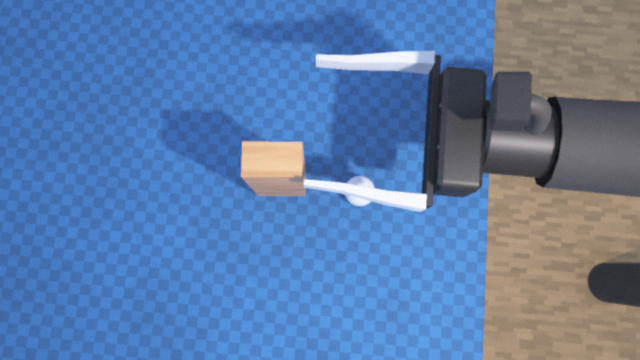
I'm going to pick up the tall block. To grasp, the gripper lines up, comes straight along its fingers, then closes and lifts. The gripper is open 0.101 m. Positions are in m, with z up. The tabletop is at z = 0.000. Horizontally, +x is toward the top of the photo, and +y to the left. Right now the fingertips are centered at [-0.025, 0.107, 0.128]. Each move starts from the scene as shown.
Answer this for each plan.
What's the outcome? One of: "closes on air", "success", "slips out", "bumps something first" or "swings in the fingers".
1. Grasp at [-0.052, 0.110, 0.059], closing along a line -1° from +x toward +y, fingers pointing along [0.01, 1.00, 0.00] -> closes on air
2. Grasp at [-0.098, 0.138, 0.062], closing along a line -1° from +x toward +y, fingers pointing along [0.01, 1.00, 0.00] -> bumps something first
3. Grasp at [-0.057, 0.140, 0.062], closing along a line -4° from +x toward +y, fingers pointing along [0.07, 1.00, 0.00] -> success
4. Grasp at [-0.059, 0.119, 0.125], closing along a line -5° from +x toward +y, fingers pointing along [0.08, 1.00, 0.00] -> success
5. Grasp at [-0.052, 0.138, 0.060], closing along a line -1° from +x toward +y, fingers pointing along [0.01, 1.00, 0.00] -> success
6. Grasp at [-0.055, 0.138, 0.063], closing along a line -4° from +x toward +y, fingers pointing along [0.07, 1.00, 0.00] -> success
